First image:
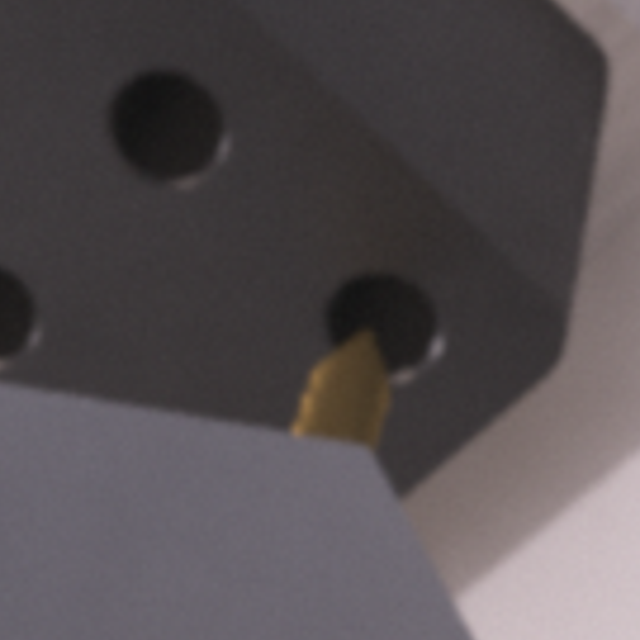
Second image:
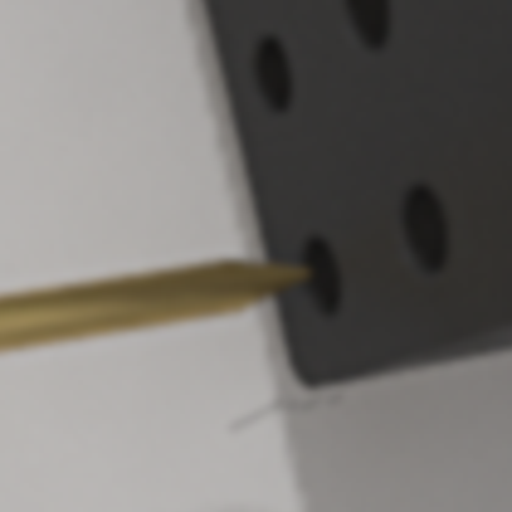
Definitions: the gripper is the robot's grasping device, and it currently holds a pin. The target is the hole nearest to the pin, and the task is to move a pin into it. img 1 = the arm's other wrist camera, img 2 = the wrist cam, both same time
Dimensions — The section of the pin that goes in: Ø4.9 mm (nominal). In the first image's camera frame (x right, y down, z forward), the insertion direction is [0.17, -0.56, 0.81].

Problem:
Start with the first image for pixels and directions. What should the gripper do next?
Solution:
It's lined up and straight, so guide it straight in.
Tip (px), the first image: (367, 335)
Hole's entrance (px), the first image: (381, 328)
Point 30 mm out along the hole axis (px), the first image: (312, 571)
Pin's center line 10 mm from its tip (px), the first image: (344, 409)
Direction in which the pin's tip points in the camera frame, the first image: [0.18, -0.55, 0.81]
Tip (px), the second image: (307, 273)
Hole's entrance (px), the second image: (318, 277)
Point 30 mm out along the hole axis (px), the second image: (3, 330)
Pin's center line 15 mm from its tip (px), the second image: (154, 298)
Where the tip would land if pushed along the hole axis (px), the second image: (321, 271)
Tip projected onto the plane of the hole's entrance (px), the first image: (370, 325)
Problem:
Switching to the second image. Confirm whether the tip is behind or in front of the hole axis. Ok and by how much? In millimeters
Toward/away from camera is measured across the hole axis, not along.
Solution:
1 mm in front
